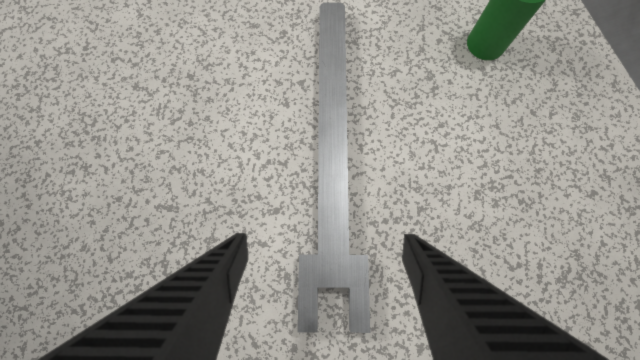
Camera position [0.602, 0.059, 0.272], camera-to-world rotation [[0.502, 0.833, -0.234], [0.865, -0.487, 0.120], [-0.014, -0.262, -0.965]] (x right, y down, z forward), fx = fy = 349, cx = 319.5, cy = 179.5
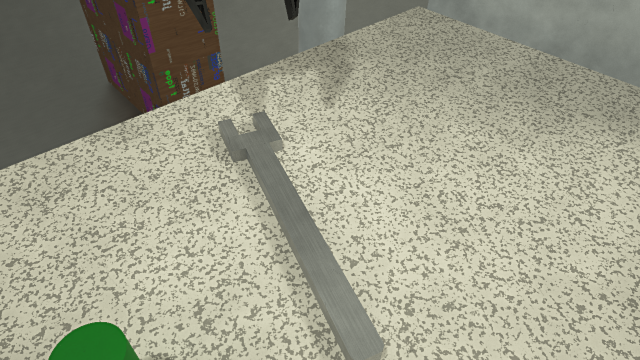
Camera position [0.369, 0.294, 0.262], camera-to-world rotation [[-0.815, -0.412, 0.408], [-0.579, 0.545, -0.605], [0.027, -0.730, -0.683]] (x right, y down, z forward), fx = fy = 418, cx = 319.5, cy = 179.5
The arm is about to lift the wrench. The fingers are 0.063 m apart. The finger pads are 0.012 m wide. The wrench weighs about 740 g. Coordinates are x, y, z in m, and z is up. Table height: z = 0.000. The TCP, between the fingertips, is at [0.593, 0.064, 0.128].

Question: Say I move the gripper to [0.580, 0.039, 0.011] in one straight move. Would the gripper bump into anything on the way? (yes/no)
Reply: yes

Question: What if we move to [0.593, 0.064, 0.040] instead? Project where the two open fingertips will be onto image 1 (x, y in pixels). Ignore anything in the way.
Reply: [276, 257] and [373, 257]

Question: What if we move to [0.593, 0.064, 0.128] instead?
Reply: [247, 246] and [402, 247]

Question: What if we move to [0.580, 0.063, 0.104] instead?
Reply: [244, 229] and [375, 229]
